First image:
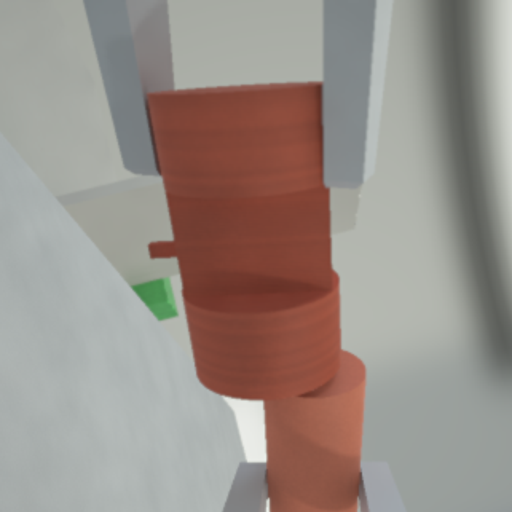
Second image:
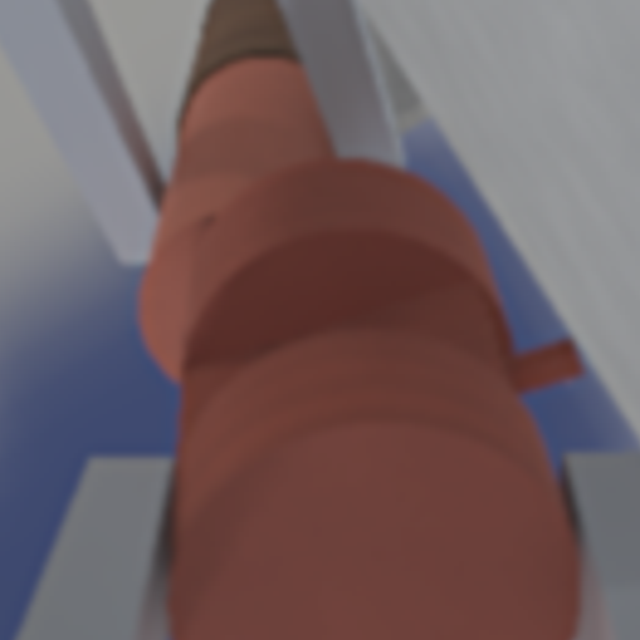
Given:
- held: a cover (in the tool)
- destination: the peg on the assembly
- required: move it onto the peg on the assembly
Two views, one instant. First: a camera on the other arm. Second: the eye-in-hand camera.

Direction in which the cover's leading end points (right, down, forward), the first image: [0.05, 0.86, 0.51]
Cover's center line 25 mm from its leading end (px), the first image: (258, 256)
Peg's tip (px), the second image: (247, 311)
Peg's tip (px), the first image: (313, 369)
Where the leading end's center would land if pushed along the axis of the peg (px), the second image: (339, 295)
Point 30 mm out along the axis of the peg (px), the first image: (314, 239)
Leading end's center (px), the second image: (339, 299)
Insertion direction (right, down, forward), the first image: [0.00, 0.85, 0.52]

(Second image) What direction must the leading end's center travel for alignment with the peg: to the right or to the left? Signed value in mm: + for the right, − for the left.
-10.1

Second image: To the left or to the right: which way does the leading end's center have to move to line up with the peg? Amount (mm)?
10.1 mm left
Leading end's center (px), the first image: (269, 362)
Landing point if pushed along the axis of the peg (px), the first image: (269, 366)
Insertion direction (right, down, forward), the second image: [0.00, -0.40, 0.92]

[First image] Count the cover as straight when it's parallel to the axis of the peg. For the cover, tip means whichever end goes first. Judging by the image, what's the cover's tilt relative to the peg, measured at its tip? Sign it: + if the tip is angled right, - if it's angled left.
3°

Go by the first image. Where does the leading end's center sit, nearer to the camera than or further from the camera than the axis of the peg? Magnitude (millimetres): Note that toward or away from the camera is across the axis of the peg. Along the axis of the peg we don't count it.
1.8 mm further
